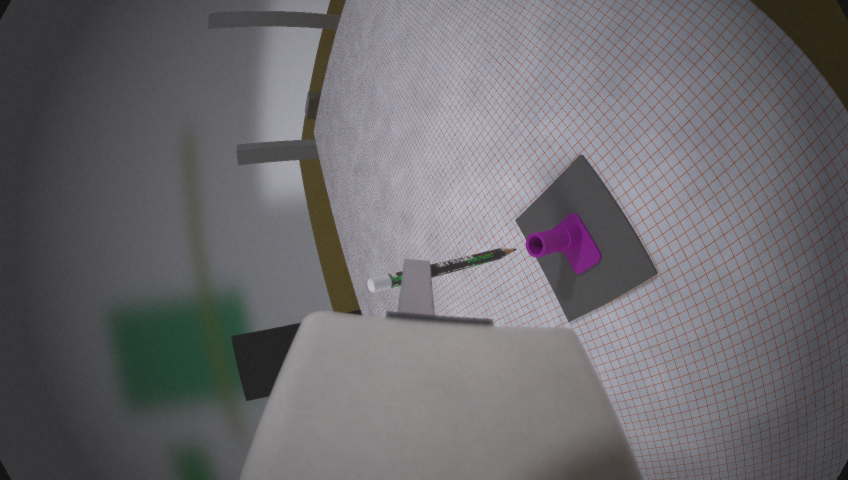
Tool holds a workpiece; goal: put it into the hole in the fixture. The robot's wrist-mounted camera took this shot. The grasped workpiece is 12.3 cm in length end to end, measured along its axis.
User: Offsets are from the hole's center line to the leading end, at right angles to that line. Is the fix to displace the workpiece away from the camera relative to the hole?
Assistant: Yes

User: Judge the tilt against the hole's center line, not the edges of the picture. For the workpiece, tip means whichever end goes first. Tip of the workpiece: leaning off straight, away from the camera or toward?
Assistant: Away

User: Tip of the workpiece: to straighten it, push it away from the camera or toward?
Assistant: Toward
